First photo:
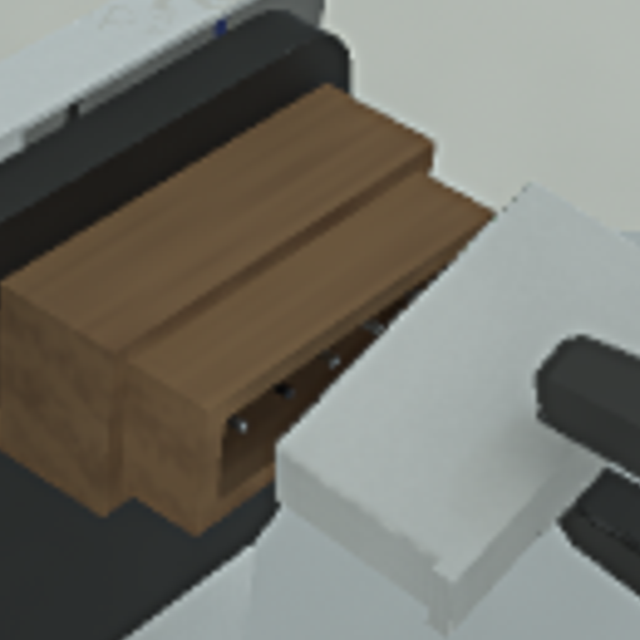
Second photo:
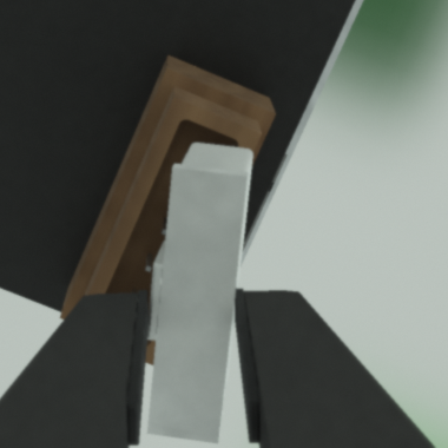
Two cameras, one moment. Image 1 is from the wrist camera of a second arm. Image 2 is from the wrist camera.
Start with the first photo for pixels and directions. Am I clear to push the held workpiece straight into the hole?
Not yet. Swing the held workpiece's rear end 4 degrees toward the top of the picture and 6 degrees to the near side, pivoting on its leading end. Turn it 18 degrees clockwise, as seen from its rear end. Shift the held workpiece 4 mm toward the bottom of the picture and 5 mm to the far side. Then push it straight in.

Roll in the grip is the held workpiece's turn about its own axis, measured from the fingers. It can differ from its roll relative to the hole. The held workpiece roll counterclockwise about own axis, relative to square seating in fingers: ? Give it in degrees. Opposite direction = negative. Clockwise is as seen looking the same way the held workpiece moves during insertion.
-7
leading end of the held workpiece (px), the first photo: x=404, y=337
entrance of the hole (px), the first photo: x=350, y=369
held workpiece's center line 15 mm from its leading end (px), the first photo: x=554, y=438
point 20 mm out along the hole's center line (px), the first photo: x=544, y=484
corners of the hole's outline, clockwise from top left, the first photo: x=224, y=419, x=477, y=242, x=461, y=325, x=215, y=504
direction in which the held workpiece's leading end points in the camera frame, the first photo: [-0.75, -0.57, 0.32]
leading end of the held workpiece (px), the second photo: x=210, y=261
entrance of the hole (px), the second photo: x=164, y=235
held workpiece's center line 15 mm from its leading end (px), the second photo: x=198, y=299
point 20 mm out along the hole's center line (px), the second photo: x=162, y=285
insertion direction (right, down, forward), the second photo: [-0.01, -0.21, 0.98]
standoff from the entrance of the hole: 5 mm
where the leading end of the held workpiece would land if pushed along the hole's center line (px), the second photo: x=209, y=249
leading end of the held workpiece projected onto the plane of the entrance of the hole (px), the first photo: x=355, y=309

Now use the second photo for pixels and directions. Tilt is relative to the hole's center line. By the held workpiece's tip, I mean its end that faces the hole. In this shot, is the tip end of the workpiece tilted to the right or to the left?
It's tilted to the right.
